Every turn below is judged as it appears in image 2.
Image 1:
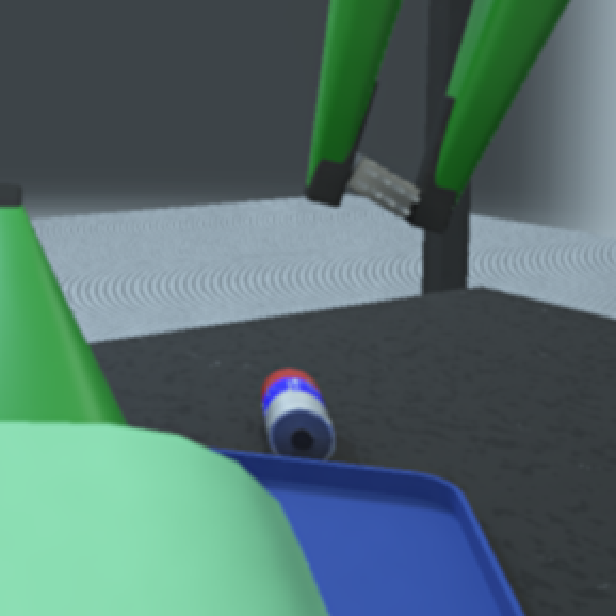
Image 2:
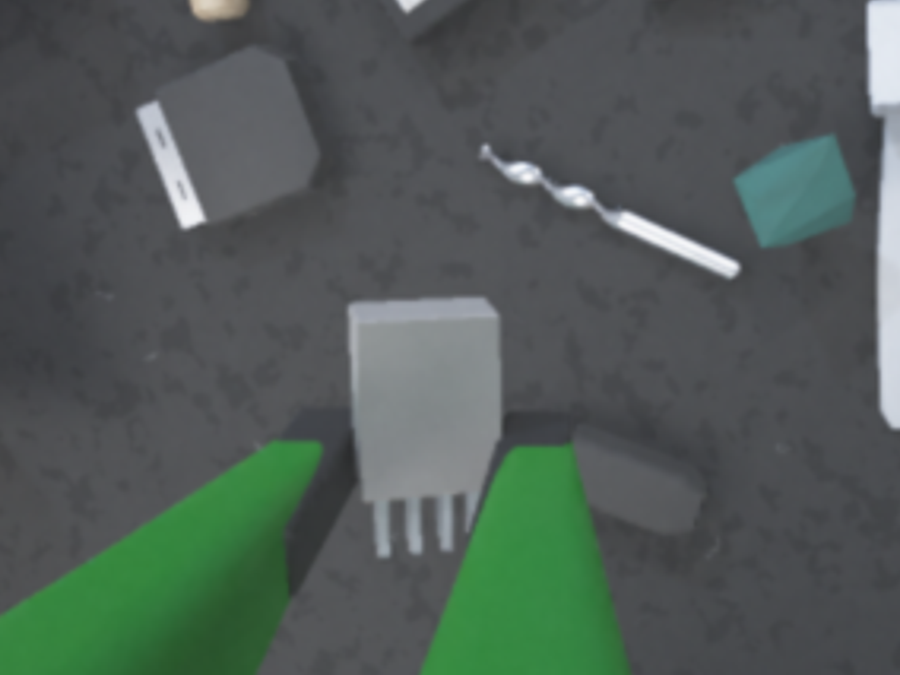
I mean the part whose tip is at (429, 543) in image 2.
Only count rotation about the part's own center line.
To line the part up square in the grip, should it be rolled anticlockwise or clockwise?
Clockwise

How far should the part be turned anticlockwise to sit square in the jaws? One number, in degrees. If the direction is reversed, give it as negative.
-18.3
